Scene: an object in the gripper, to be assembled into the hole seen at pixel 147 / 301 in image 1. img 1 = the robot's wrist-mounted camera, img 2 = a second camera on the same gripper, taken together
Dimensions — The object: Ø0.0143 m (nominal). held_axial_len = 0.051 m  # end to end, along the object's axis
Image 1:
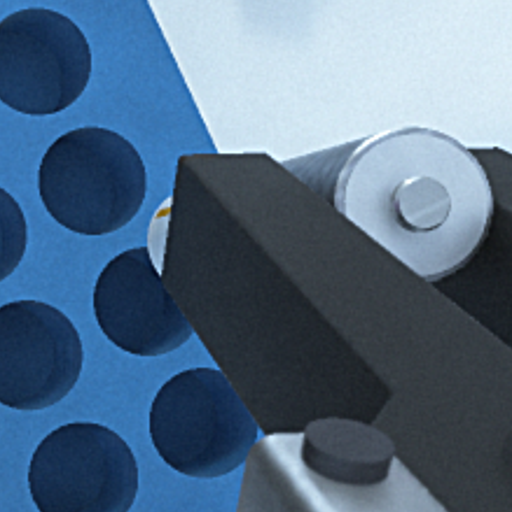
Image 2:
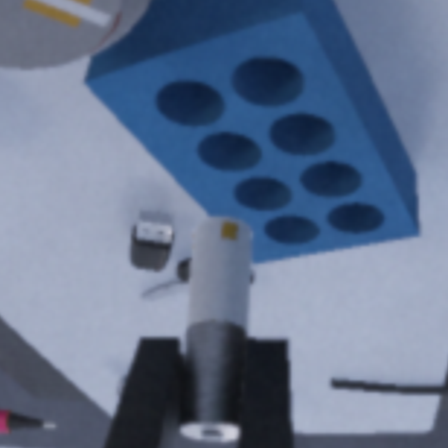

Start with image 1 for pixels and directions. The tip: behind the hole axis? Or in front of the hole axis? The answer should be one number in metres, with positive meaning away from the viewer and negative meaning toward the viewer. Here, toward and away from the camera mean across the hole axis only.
0.0013

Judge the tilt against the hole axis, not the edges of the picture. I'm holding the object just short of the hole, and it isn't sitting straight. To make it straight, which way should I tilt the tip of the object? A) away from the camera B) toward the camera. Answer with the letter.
B

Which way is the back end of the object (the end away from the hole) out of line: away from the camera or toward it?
Toward it

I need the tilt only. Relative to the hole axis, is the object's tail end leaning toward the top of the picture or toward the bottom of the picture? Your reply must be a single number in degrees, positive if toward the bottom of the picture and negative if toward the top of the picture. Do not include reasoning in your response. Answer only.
1
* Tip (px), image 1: (200, 240)
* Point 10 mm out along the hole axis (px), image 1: (175, 299)
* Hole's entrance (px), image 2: (229, 152)
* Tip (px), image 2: (223, 231)
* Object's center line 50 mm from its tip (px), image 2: (212, 432)
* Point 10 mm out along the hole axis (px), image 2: (225, 186)
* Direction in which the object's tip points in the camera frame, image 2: [-0.01, -0.88, 0.47]
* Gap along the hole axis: 0.0180 m
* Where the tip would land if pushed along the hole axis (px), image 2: (229, 170)
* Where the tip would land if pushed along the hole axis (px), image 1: (148, 251)

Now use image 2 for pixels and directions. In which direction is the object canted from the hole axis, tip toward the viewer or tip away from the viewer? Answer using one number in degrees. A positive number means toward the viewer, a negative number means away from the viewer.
-1

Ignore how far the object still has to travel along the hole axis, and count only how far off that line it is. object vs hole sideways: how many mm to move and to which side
0.7 mm, left

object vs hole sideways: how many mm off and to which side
0.7 mm, right
